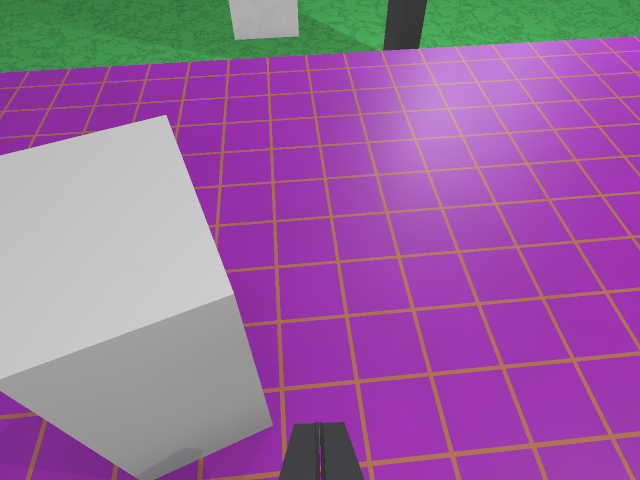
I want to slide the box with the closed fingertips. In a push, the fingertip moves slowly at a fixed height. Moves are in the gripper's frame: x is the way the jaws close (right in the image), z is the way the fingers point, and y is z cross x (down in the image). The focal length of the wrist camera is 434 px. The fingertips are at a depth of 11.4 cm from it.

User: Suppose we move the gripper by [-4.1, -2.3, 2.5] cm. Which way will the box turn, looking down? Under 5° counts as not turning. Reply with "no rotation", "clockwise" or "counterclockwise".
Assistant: no rotation
